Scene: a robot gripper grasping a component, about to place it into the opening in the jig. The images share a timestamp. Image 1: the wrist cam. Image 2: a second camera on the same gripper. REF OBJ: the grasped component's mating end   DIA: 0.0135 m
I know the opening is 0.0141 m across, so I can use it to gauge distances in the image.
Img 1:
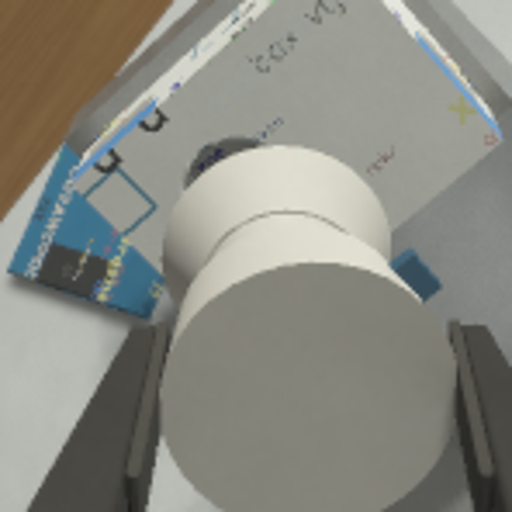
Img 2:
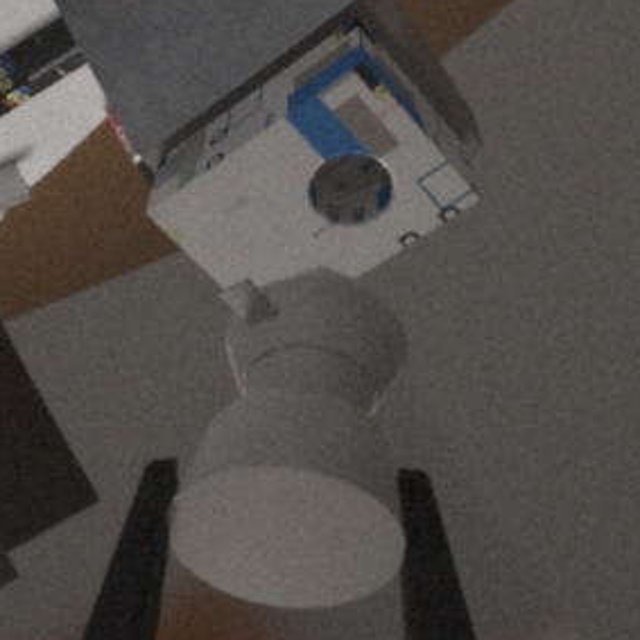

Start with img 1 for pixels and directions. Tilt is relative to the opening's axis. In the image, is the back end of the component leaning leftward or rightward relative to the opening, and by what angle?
Rightward, 6°
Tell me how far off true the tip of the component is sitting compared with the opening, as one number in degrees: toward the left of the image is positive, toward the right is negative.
6°
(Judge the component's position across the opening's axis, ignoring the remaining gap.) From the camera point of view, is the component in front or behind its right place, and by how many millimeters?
In front, 5 mm
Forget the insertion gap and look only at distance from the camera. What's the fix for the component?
Move it away from the camera.
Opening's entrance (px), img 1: (237, 191)
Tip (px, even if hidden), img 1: (269, 224)
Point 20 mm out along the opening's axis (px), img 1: (230, 246)
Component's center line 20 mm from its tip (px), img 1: (285, 291)
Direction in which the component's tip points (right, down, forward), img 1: [-0.09, -0.44, 0.89]
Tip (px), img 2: (322, 302)
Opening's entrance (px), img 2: (351, 190)
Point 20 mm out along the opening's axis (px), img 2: (356, 261)
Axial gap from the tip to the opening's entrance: 25 mm
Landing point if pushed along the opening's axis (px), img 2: (321, 211)
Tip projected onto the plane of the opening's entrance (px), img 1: (273, 158)
